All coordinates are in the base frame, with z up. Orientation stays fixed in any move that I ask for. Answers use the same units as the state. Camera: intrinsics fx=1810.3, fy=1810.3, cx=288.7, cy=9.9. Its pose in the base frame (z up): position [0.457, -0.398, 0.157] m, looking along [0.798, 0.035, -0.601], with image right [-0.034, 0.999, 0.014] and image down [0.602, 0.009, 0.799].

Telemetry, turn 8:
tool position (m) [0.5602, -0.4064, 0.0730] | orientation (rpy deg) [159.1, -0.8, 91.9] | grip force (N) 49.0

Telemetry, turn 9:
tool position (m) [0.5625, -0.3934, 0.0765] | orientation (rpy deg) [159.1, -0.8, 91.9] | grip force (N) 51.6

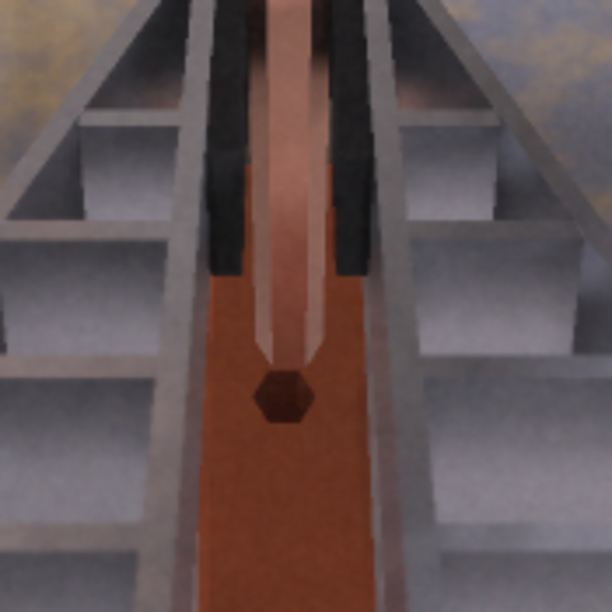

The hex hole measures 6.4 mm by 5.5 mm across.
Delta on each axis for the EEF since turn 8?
[0.0023, 0.0130, 0.0035]

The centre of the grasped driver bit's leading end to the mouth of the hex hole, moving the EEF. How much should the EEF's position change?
[0.0173, 0.0001, -0.0028]
